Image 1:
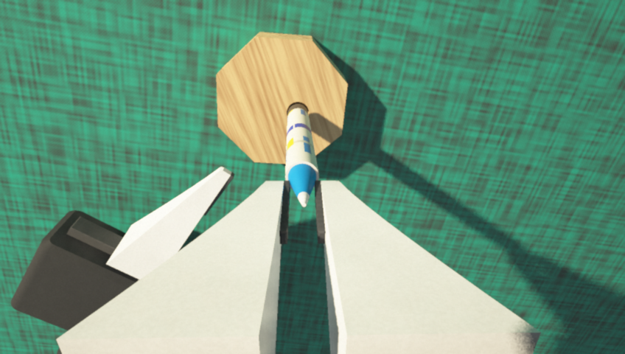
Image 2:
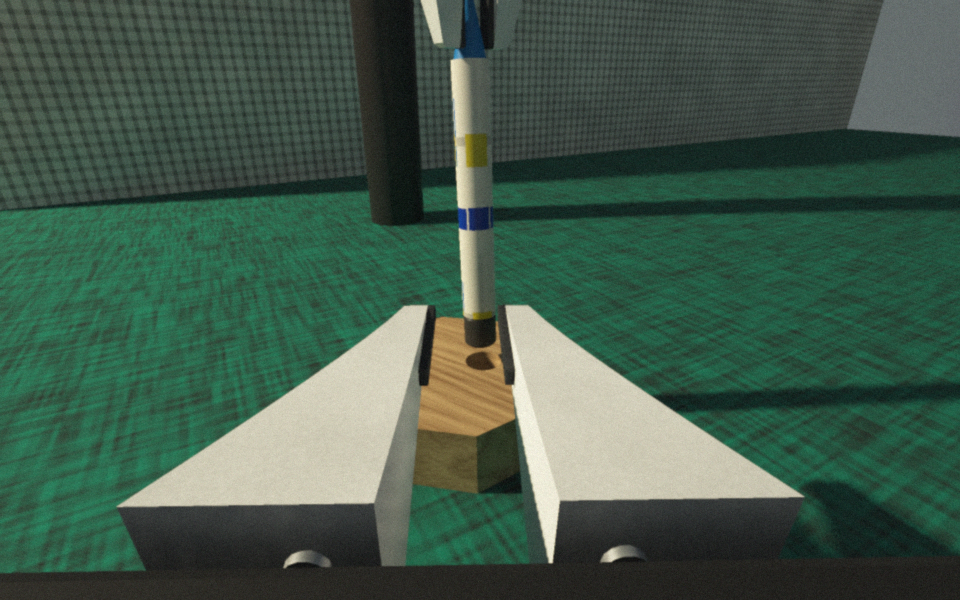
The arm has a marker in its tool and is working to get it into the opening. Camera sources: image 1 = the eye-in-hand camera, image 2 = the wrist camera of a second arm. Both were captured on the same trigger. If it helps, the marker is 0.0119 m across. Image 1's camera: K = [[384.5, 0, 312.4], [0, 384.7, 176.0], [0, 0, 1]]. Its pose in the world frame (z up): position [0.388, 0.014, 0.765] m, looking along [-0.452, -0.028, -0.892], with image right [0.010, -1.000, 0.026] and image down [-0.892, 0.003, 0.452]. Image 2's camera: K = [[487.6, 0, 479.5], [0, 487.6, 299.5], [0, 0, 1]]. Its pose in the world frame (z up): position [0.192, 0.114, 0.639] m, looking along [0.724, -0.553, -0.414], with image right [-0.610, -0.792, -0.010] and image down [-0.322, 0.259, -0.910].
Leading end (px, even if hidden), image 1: (297, 113)
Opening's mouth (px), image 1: (297, 112)
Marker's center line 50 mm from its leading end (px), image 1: (299, 139)
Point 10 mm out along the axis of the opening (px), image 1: (297, 118)
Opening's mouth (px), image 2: (483, 360)
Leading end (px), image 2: (480, 342)
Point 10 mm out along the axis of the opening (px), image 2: (483, 337)
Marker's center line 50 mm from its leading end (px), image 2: (475, 208)
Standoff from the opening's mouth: 7.2 mm
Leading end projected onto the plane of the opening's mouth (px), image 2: (480, 358)
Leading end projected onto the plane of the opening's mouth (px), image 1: (298, 110)

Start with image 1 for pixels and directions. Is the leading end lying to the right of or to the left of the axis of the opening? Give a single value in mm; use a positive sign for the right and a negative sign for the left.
0.0

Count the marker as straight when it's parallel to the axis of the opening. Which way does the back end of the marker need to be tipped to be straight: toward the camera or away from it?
The back end needs to be tipped away from the camera.

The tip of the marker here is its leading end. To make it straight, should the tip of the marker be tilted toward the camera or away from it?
The tip should be tilted 4° toward the camera.

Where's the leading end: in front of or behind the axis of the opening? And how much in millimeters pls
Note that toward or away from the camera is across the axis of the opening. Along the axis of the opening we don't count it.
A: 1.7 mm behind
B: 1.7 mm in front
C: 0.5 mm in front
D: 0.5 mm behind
B

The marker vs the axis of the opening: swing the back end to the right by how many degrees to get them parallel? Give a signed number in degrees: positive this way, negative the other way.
-1

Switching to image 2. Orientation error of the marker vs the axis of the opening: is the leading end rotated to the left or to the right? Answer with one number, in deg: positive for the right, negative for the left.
1

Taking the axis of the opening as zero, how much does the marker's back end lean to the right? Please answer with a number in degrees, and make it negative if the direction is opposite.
-1

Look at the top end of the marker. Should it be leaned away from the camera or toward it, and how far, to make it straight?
Toward the camera, 4 degrees

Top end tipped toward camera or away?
away
